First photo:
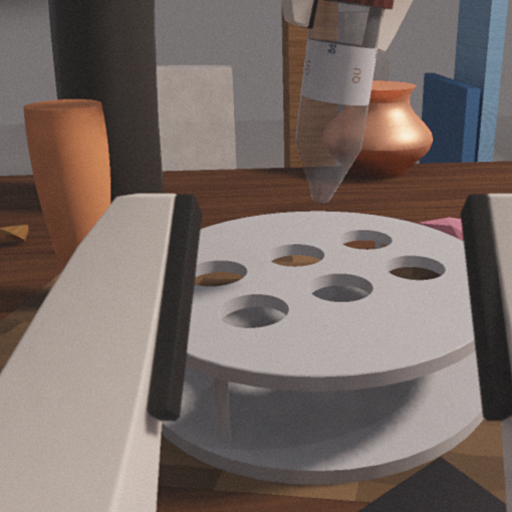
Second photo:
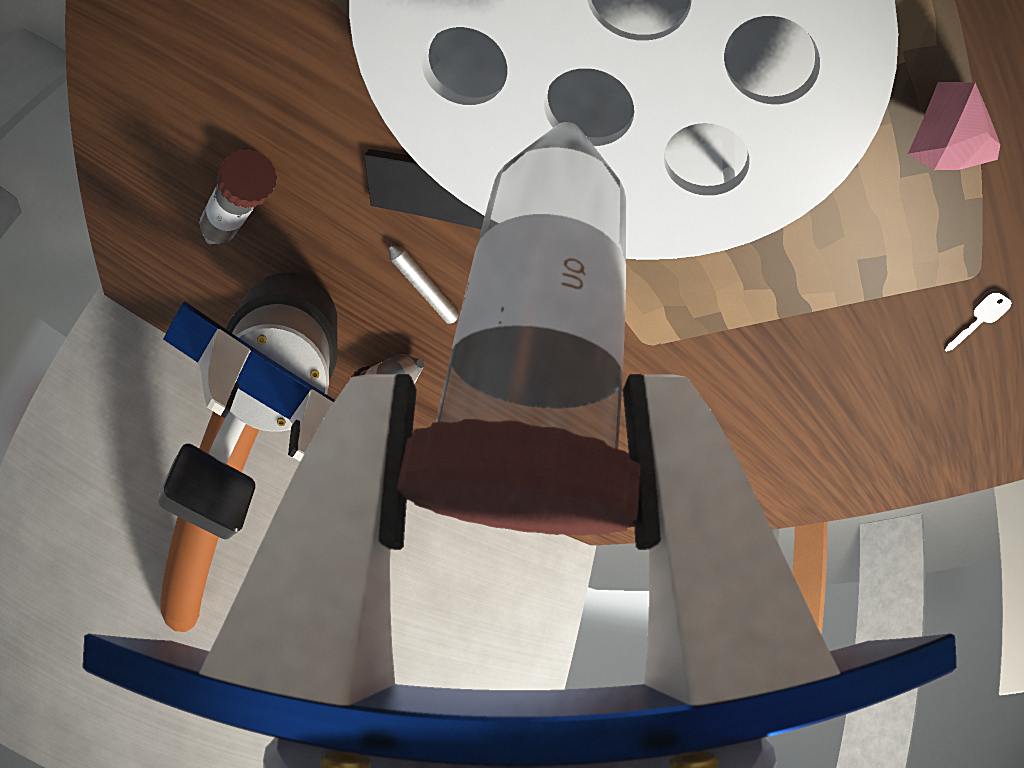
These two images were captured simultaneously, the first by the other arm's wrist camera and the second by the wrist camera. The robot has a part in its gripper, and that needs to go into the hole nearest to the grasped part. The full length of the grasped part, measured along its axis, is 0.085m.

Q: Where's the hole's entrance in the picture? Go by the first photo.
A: (340, 287)

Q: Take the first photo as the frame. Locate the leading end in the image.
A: (320, 200)

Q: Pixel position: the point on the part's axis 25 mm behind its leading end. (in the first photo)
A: (328, 141)

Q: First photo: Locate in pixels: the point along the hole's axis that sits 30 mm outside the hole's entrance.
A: (341, 220)

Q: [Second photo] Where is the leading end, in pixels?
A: (567, 133)

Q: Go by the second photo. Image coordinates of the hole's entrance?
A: (588, 108)

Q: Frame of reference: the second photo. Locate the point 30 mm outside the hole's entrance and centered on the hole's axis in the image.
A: (573, 158)

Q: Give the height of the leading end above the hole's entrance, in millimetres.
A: 36.1

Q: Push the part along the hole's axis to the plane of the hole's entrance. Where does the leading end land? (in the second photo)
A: (587, 76)

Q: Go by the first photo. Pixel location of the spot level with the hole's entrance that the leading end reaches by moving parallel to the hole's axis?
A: (320, 280)

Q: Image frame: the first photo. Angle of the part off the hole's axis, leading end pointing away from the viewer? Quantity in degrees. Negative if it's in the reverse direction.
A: -1.0

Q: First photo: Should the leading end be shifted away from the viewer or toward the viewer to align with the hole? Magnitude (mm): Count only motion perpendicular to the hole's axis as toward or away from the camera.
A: 6.7 mm toward

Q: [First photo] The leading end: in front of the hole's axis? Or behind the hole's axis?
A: behind

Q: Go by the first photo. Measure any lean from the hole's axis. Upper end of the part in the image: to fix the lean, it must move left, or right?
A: left

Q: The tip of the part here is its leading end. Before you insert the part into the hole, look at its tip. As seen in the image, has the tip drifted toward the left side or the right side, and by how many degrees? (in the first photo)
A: The left side, 7.4 degrees

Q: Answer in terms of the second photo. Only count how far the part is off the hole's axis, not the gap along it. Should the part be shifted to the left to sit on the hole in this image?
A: No

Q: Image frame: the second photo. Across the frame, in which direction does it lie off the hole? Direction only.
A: left
